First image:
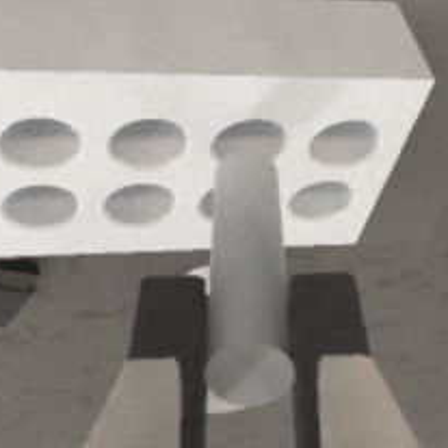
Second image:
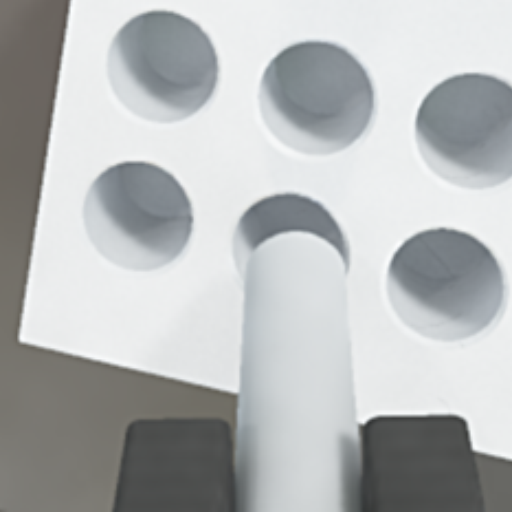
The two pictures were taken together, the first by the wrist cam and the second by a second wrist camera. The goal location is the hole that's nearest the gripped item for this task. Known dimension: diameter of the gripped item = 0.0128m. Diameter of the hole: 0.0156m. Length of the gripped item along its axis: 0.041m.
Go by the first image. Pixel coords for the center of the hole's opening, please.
(250, 145)
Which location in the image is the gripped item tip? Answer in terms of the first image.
(246, 173)
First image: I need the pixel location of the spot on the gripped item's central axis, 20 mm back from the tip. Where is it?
(247, 254)
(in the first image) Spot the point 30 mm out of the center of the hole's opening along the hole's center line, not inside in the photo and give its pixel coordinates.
(274, 294)
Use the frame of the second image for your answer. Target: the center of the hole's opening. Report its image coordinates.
(287, 252)
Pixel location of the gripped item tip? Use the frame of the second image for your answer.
(295, 268)
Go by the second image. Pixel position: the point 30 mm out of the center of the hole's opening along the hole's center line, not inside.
(253, 382)
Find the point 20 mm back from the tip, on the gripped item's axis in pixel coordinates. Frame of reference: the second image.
(296, 399)
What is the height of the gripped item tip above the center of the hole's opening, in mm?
5.9
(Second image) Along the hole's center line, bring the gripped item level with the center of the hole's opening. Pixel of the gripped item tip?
(300, 248)
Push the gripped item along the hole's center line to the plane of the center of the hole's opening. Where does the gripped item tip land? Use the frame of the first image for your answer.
(242, 148)
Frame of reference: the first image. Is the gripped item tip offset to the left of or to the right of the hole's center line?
left
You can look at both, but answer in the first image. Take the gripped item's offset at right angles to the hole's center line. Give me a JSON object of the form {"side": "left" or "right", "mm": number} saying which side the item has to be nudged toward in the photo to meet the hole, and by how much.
{"side": "right", "mm": 1.7}
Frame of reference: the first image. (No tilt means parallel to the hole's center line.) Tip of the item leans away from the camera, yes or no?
Yes
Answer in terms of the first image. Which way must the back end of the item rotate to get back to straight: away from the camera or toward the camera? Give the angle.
Away from the camera, 16°
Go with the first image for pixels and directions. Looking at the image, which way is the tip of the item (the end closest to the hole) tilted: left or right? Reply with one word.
right
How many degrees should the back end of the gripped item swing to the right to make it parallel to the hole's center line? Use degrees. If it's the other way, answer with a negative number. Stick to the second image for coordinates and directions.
-10
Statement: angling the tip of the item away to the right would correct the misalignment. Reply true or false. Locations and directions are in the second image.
true
